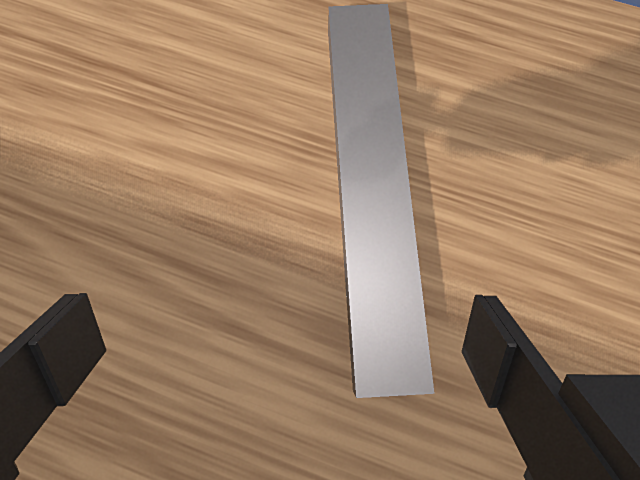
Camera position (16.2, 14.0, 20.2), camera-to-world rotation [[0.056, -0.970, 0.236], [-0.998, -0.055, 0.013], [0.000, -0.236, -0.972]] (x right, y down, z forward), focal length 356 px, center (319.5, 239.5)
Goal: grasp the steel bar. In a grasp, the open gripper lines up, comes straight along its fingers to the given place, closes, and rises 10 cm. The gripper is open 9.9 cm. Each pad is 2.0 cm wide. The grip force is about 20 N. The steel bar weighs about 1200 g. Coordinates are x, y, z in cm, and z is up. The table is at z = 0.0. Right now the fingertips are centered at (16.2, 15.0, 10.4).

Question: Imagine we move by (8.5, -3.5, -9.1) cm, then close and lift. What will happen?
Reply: It's held firmly, and lifts cleanly.
